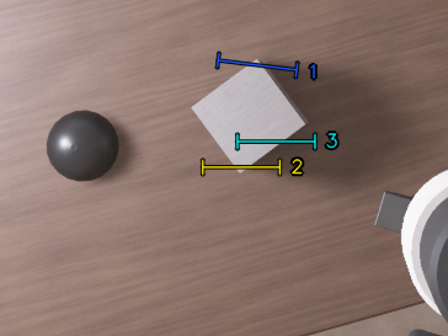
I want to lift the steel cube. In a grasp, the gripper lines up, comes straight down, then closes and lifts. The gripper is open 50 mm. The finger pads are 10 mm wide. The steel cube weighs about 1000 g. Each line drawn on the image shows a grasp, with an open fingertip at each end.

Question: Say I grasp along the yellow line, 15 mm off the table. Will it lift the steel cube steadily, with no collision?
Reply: No
